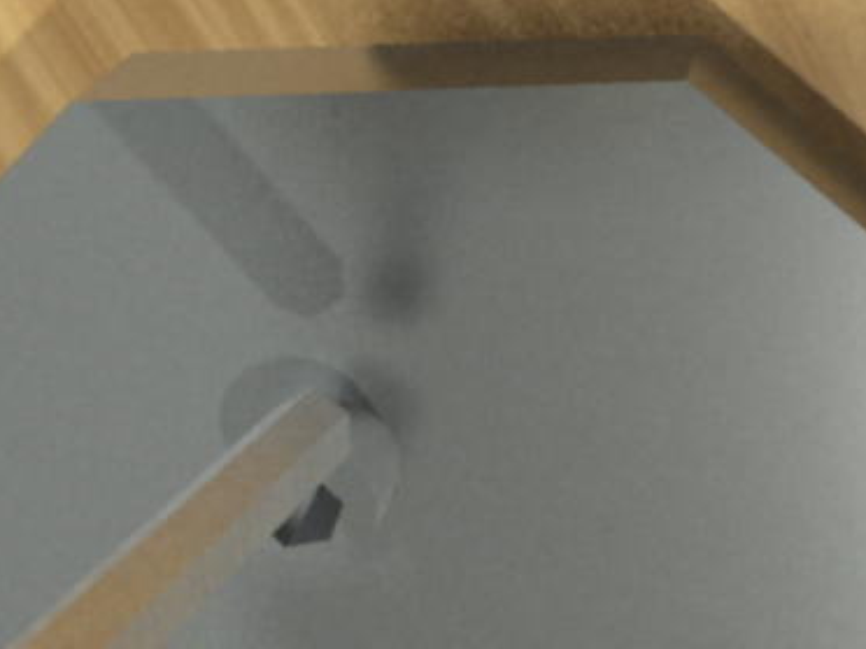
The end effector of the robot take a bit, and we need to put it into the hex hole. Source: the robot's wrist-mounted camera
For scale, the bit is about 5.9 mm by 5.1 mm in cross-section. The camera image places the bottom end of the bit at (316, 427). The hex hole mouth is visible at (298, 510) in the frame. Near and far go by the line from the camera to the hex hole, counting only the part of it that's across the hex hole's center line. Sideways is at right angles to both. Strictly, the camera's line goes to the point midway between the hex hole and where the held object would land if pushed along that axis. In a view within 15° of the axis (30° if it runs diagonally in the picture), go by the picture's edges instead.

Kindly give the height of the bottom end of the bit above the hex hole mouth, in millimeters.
3.3

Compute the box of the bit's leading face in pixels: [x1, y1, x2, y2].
[278, 389, 353, 466]

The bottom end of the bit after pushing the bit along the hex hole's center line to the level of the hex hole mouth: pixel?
(333, 399)

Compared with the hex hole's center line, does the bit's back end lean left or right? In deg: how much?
11° left

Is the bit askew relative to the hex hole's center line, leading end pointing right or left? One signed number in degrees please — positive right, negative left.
11

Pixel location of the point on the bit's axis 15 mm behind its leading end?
(175, 561)

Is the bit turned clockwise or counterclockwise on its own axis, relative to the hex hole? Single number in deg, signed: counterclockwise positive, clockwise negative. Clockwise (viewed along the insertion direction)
23

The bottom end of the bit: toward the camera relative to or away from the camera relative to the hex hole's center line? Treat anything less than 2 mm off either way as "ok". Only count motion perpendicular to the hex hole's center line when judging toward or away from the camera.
toward

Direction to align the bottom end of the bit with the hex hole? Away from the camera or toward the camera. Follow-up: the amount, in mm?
9.1 mm away
